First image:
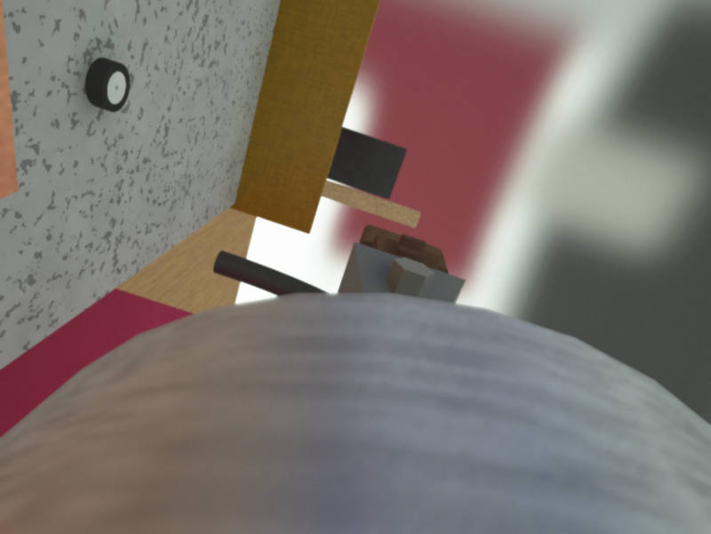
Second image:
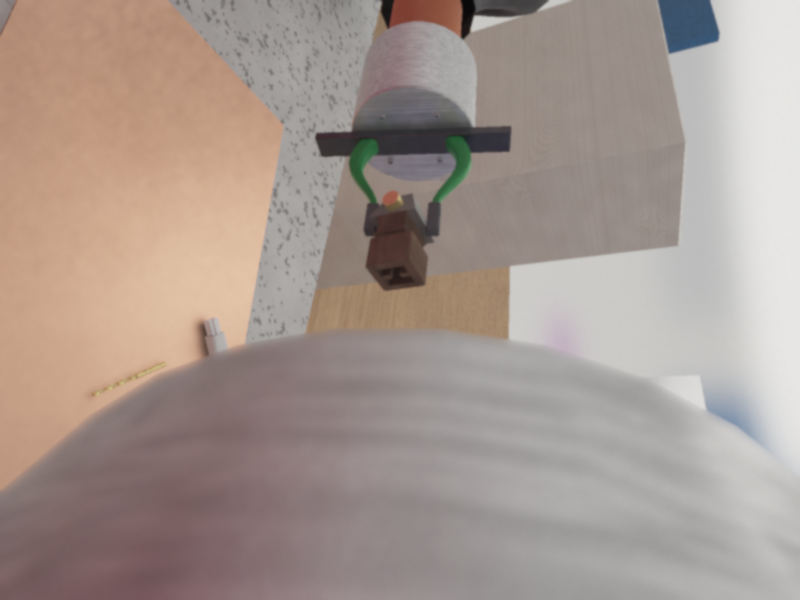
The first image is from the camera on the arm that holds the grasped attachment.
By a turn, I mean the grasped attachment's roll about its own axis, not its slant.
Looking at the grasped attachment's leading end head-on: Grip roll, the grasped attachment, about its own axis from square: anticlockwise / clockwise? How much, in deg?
anticlockwise, 16 degrees
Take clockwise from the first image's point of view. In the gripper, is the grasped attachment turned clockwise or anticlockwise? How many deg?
clockwise, 16 degrees
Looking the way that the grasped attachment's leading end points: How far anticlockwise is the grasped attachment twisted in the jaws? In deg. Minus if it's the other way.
-16
